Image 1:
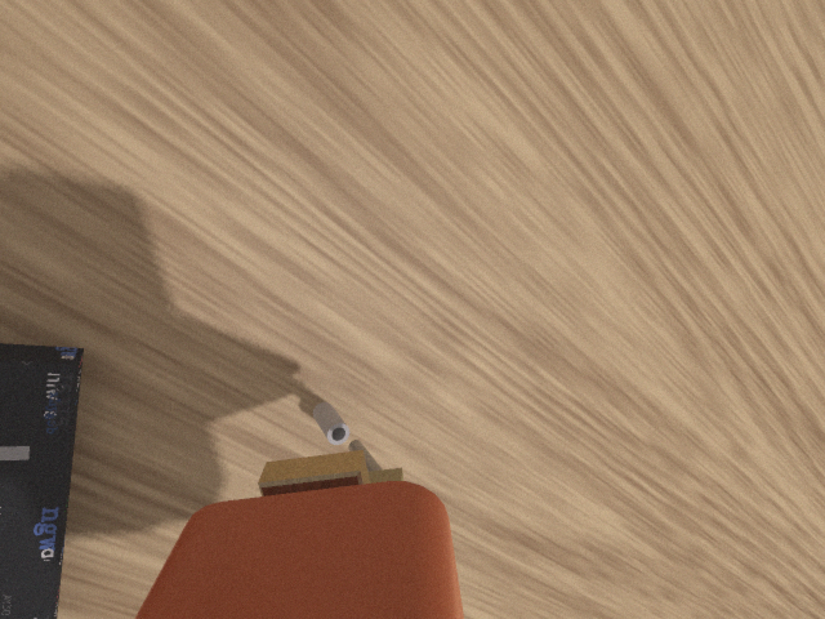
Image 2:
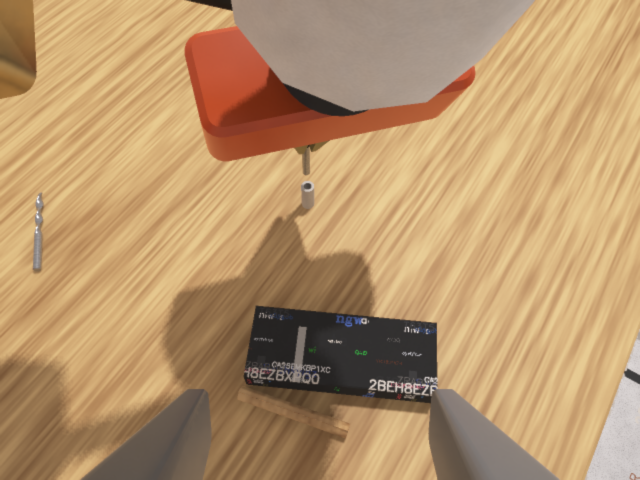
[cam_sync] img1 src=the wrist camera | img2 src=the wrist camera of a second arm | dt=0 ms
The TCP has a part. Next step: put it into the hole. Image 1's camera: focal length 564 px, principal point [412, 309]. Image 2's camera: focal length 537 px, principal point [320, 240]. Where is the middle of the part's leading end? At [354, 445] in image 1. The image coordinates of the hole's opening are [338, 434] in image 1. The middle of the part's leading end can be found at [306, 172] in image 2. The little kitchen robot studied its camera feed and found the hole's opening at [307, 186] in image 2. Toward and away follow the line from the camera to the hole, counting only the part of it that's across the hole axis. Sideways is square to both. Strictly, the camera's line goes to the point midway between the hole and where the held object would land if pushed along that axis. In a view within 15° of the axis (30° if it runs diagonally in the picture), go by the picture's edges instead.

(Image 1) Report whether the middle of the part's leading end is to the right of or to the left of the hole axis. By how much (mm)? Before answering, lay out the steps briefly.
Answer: Leading end at [354, 445], hole at [338, 434]
Gap along the axis ≈ 10.1 mm
Pushed straight in, it lands at [344, 431]
Its miss has a component of 6.2 px to the right
Scale that way ≈ 3.12 px/mm
Offset = 6.2 / 3.12 = 2.0 mm
=> 2.0 mm right
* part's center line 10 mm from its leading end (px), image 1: [366, 460]
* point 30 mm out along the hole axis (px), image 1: [370, 480]
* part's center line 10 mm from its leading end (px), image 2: [306, 161]
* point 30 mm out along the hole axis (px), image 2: [306, 152]
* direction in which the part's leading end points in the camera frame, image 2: [0.00, 0.52, 0.85]
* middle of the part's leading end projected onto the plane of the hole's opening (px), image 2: [306, 183]
